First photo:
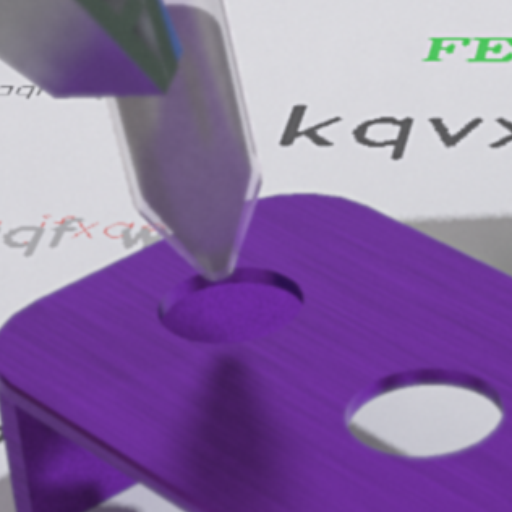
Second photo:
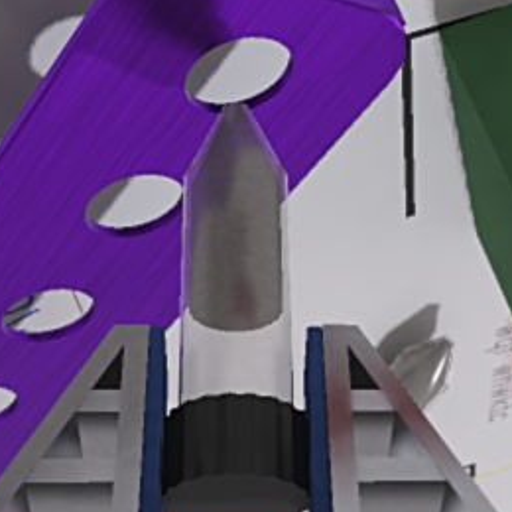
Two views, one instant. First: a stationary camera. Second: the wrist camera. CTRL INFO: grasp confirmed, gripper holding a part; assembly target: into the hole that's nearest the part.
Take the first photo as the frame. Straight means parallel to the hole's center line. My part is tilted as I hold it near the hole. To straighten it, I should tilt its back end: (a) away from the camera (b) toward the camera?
a

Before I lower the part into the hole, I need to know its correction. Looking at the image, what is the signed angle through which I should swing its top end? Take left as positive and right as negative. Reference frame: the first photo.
-4.8°

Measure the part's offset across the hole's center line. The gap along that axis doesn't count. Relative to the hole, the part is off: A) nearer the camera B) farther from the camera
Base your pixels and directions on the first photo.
A

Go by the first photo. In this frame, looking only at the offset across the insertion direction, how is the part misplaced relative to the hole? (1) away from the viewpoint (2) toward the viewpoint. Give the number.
2

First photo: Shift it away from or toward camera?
Away

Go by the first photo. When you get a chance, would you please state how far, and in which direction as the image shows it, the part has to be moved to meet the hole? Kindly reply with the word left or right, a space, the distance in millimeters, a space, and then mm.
right 1 mm

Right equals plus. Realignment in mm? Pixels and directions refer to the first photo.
1 mm
